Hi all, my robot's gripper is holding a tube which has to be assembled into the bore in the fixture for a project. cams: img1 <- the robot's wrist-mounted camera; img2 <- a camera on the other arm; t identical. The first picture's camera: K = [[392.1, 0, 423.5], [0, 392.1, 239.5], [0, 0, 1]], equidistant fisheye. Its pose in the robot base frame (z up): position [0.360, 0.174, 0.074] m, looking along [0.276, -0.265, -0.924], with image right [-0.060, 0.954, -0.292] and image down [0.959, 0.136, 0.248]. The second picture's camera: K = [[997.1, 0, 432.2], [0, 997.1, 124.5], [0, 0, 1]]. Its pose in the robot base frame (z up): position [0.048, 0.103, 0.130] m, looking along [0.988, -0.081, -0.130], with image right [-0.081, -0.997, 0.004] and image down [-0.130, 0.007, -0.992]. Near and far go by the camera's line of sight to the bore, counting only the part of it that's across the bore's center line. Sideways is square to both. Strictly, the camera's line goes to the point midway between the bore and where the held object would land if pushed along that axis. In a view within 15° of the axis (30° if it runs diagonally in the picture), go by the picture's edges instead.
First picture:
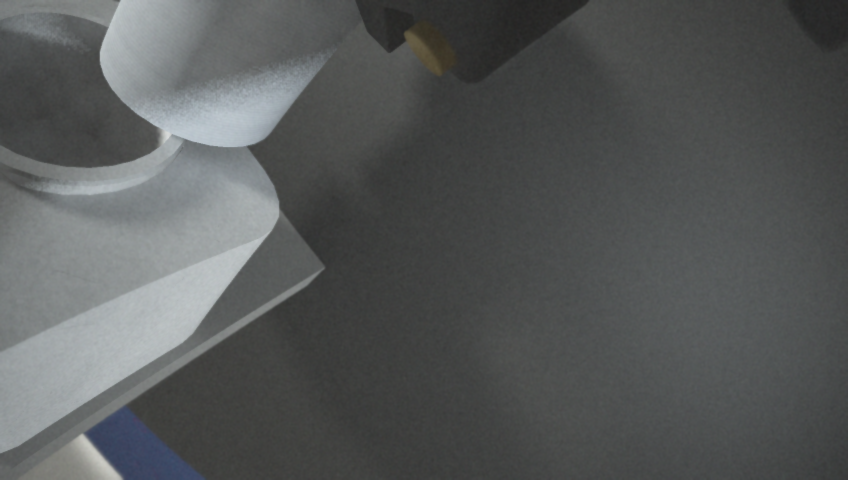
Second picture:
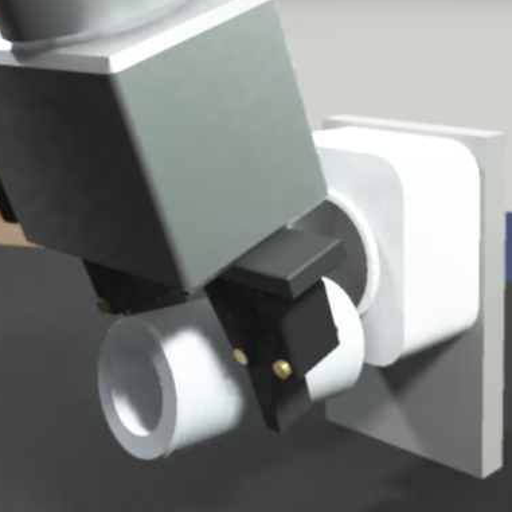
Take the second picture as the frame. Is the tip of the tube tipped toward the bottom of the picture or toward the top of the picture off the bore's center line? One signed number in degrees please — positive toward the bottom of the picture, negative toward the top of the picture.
3
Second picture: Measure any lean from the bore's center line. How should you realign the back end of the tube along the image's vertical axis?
Tilt it down
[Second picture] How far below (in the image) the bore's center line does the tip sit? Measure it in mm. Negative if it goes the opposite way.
22.4
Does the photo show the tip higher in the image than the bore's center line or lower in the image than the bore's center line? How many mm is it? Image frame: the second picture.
lower, 22.4 mm
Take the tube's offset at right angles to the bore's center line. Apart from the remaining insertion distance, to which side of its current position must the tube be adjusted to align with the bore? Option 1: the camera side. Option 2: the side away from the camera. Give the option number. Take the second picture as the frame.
1
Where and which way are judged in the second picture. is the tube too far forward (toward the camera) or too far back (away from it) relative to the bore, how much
too far back, 10.2 mm
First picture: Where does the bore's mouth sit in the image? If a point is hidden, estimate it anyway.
(73, 74)
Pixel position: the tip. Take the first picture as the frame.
(193, 75)
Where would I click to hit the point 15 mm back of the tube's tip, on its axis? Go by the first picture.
(234, 9)
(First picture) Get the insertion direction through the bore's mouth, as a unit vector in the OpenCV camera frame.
[-0.71, 0.59, 0.38]
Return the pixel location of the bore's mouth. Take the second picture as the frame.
(322, 259)
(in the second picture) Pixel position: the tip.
(319, 336)
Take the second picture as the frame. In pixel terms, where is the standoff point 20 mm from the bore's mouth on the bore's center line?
(273, 273)
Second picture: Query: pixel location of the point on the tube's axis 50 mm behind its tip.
(186, 375)
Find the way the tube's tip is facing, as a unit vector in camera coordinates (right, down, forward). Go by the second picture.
[0.64, -0.05, 0.77]
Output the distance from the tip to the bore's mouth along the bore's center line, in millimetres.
1.1 mm
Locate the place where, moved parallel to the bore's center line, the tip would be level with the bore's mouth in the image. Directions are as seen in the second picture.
(321, 335)
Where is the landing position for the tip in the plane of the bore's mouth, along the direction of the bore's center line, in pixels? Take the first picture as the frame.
(190, 80)
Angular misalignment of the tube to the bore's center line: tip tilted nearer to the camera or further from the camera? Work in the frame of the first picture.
further
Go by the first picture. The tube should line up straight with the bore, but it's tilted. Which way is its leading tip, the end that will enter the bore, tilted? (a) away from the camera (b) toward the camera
a
